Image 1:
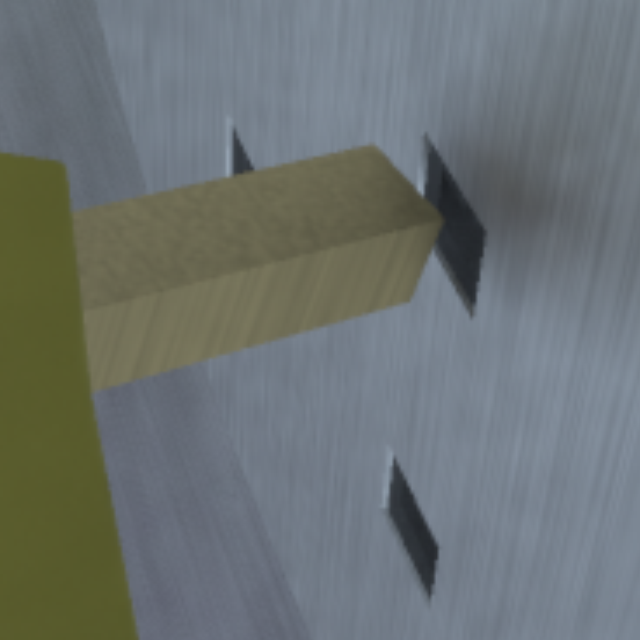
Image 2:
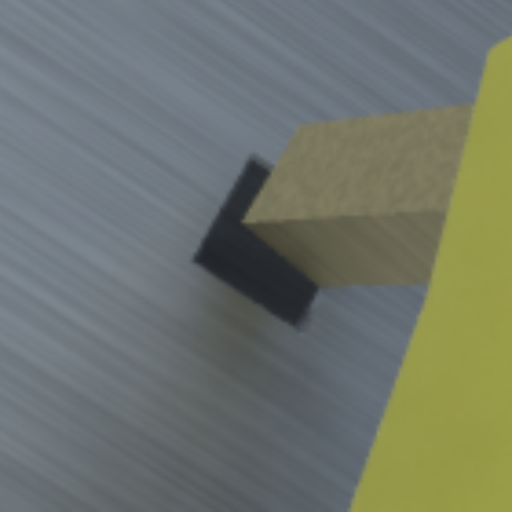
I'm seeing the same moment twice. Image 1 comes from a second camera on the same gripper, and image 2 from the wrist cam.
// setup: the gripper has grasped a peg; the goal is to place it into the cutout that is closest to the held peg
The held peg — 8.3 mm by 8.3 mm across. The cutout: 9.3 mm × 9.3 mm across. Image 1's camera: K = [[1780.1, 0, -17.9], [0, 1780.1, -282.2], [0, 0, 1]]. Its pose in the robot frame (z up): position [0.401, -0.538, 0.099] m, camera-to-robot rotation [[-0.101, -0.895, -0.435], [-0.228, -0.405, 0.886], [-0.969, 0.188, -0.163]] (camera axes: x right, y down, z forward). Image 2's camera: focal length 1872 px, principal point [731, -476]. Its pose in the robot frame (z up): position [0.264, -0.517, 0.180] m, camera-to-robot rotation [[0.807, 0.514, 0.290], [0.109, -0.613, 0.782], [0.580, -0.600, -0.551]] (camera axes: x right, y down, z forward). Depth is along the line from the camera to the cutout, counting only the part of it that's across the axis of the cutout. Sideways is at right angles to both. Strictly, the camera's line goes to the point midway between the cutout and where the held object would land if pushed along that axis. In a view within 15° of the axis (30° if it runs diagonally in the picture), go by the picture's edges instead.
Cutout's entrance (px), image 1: [448, 224]
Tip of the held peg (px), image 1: [392, 222]
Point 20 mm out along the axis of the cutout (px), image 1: [195, 288]
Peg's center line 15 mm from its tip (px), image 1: [232, 262]
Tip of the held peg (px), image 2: [309, 205]
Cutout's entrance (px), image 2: [277, 240]
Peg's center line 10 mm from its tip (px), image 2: [389, 199]
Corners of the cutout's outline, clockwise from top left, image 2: [254, 157], [352, 223], [301, 327], [198, 259]
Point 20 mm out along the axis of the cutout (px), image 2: [406, 129]
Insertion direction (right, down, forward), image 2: [-0.58, 0.60, 0.55]
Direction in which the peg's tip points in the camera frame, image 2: [-0.72, 0.28, 0.64]
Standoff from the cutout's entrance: 3.9 mm
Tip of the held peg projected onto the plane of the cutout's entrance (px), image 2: [285, 225]
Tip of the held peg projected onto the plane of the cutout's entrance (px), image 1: [440, 210]

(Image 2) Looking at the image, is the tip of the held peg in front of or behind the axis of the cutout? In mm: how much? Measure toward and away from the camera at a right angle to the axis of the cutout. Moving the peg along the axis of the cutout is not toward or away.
1.3 mm behind

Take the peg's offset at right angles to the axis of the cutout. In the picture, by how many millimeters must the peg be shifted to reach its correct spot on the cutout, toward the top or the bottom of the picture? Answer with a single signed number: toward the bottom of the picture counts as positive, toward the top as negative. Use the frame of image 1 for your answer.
+1.2 mm

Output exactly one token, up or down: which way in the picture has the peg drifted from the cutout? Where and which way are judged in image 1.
up
